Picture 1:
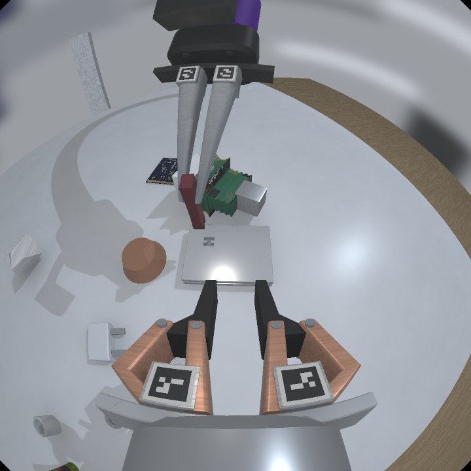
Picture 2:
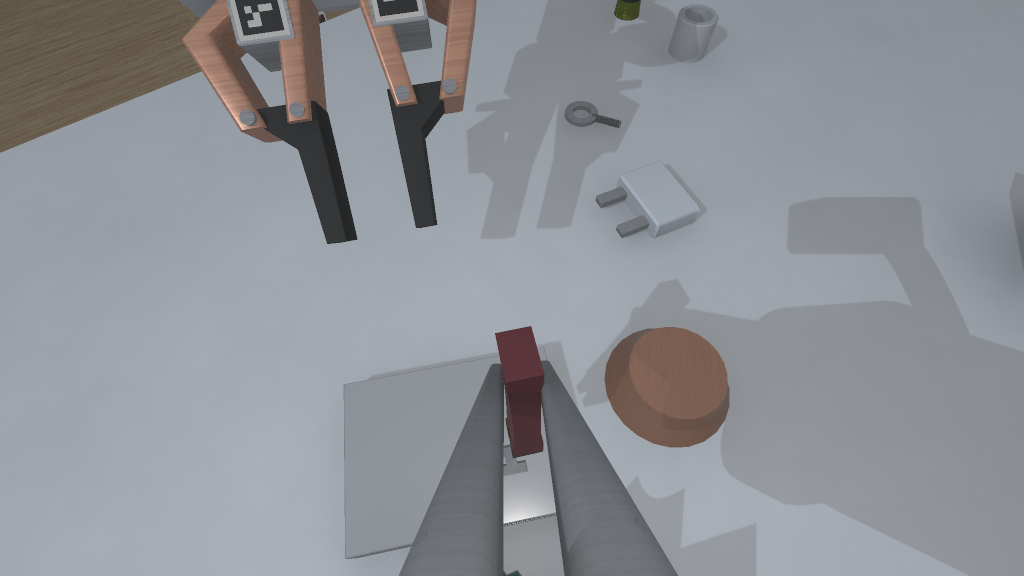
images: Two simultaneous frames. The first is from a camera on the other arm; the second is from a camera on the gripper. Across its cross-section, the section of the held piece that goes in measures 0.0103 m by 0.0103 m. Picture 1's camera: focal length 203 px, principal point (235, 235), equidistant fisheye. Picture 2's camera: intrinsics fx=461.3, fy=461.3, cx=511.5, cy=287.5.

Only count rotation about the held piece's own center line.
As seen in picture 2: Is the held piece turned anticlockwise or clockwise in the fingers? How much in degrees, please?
Anticlockwise, 8.9°
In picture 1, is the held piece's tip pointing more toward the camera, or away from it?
Away
